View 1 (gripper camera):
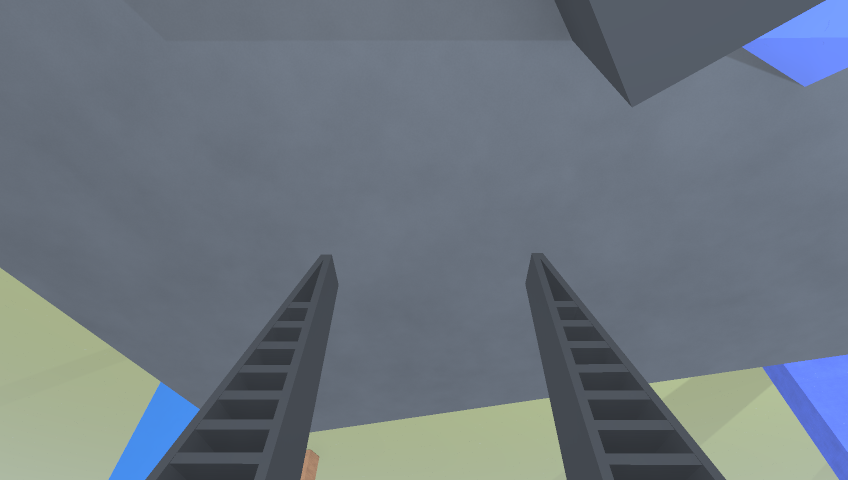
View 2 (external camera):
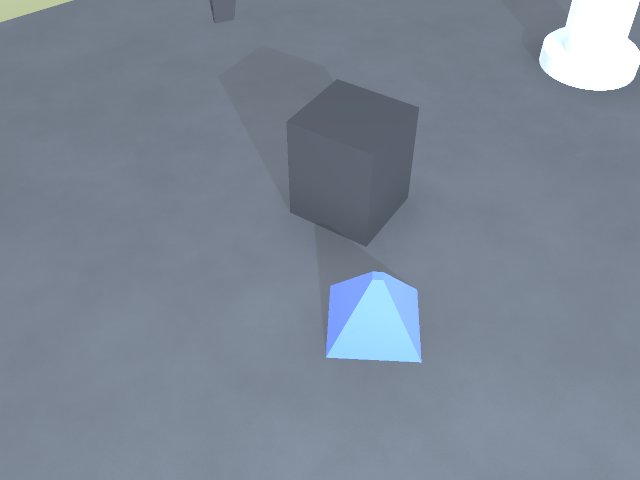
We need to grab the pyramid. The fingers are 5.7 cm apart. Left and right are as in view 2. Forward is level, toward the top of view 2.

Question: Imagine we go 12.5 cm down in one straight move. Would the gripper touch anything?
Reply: No.
